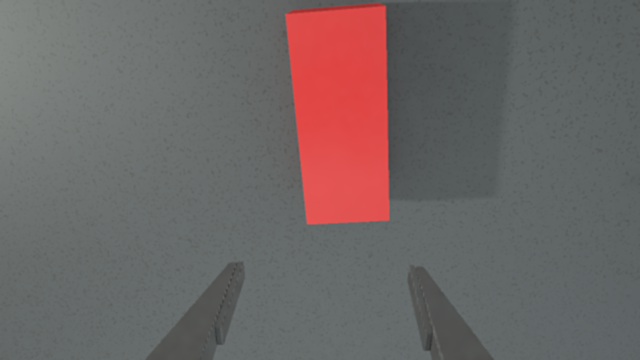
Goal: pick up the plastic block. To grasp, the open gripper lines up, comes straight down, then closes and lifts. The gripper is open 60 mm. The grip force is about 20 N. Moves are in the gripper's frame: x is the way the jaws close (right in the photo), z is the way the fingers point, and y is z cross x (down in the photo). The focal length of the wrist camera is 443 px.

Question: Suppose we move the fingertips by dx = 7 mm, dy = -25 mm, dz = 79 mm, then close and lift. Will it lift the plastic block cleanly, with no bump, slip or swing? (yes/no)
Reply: yes

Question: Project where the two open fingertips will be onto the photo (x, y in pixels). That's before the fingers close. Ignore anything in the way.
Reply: (285, 137) and (403, 138)

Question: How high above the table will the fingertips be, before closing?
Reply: 20 mm

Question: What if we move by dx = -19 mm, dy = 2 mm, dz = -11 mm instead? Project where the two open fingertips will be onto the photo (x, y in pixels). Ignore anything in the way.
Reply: (184, 290) and (356, 294)

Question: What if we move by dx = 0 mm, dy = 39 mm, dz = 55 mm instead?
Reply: (270, 268) and (386, 270)
